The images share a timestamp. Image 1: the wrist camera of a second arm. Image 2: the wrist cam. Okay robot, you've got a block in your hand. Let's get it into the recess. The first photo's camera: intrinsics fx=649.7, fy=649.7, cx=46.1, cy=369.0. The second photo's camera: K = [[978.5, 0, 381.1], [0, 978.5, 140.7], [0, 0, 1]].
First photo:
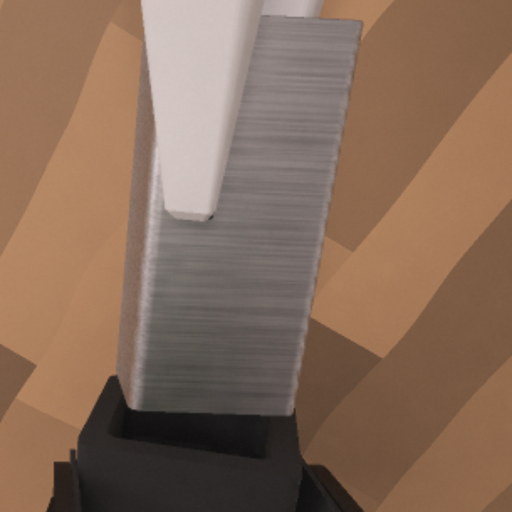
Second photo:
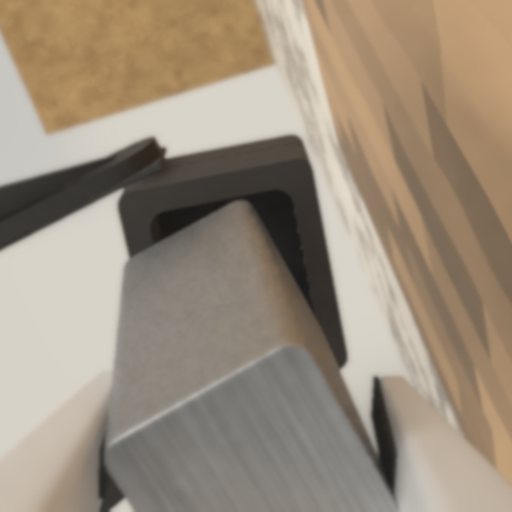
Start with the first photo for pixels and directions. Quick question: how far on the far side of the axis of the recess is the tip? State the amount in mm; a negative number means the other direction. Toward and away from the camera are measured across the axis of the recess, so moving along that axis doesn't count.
-2
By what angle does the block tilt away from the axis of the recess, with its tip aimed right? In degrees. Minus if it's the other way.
-1
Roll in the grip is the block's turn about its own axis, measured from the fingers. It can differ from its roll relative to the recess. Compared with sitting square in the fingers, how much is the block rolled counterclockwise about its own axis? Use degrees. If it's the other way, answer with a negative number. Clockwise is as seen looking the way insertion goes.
30
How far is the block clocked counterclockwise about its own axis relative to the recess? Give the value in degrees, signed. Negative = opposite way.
17
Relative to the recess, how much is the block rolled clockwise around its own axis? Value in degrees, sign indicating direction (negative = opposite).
-17
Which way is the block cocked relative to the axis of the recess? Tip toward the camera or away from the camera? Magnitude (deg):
Toward, 5°
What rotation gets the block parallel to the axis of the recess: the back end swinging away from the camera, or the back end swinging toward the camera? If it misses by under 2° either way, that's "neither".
Toward
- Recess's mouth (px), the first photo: (192, 418)
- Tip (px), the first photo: (198, 389)
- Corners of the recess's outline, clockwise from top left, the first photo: (126, 383), (271, 402), (274, 461), (103, 435)
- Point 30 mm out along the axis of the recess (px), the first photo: (207, 279)
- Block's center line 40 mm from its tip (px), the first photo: (224, 184)
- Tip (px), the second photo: (225, 303)
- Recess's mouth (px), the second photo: (236, 284)
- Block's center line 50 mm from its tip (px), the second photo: (253, 438)
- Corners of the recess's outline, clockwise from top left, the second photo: (146, 214), (290, 186), (321, 350), (184, 380)
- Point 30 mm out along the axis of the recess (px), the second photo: (236, 348)
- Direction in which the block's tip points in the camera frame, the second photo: [-0.22, -0.18, 0.96]
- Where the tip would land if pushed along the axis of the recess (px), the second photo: (226, 289)
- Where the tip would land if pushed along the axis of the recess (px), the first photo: (194, 422)
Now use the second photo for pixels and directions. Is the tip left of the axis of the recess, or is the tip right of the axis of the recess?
Left
